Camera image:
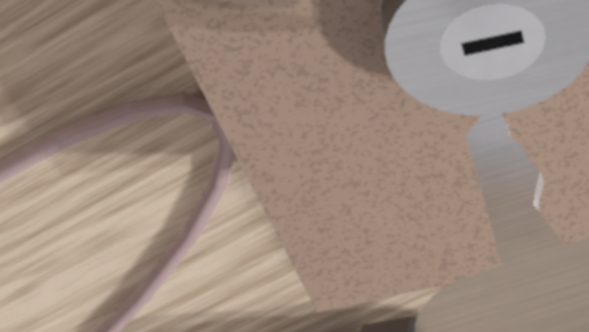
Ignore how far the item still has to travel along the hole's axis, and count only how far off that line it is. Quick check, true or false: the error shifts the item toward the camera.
False
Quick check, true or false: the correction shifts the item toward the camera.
True
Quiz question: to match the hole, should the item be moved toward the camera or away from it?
Toward it
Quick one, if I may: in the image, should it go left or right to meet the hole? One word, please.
right
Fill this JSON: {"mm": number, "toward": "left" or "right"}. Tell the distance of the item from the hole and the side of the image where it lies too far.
{"mm": 1.6, "toward": "left"}
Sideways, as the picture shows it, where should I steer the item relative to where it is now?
Further right
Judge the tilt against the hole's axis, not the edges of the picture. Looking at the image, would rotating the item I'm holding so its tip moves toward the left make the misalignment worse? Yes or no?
Yes
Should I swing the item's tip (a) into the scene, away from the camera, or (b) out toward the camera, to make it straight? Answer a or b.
b
